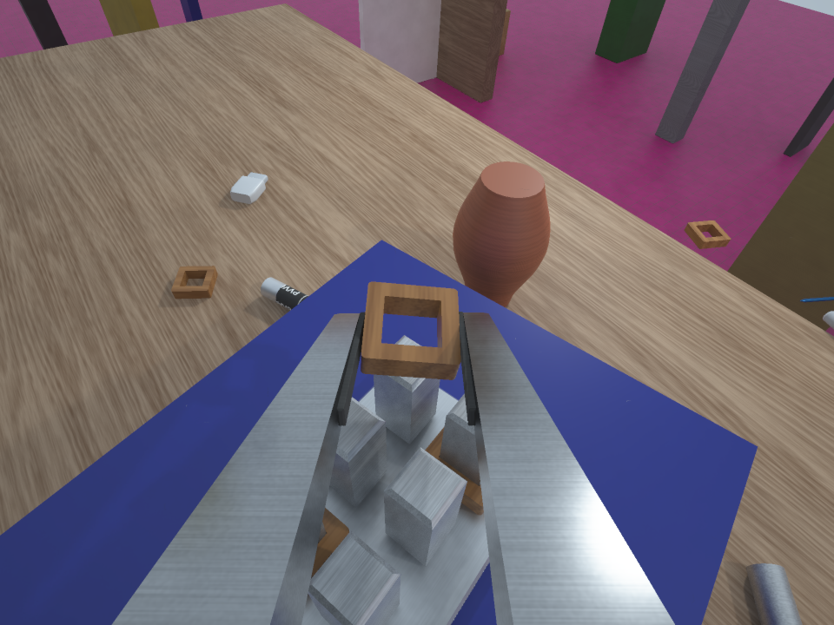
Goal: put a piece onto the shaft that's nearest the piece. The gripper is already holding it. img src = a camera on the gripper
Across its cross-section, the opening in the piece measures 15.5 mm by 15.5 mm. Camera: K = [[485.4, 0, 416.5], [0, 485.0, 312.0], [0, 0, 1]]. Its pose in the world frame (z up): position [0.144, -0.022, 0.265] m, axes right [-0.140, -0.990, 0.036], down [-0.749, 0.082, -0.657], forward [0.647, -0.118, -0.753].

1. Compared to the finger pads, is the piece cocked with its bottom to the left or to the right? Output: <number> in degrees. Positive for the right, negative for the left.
-8

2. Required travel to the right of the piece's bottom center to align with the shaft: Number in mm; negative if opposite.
-0.1

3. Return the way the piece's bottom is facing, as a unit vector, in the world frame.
[0.07, 0.07, -1.00]

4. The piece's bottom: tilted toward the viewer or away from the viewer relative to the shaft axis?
away

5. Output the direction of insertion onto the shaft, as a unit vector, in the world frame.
[0.00, 0.00, -1.00]

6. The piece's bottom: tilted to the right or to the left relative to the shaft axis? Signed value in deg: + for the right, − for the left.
-5

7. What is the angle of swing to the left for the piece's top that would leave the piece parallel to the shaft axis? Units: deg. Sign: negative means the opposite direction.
+5

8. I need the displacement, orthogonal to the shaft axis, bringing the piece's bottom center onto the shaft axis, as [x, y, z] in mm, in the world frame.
[2.7, -0.3, 0.0]

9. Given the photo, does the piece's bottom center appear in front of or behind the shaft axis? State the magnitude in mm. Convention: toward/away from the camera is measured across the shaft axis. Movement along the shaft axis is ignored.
2.7 mm in front
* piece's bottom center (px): (409, 338)
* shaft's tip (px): (408, 360)
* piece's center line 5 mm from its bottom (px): (411, 327)
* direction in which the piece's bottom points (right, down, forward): [-0.11, 0.61, 0.78]

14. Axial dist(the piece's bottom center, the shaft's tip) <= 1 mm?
no
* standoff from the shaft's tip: 14.1 mm
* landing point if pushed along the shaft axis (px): (408, 367)
